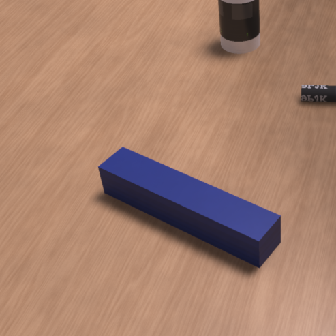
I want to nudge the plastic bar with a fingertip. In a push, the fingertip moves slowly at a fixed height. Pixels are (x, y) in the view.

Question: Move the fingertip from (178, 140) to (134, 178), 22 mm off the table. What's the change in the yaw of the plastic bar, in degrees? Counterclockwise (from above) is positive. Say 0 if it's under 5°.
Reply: 18
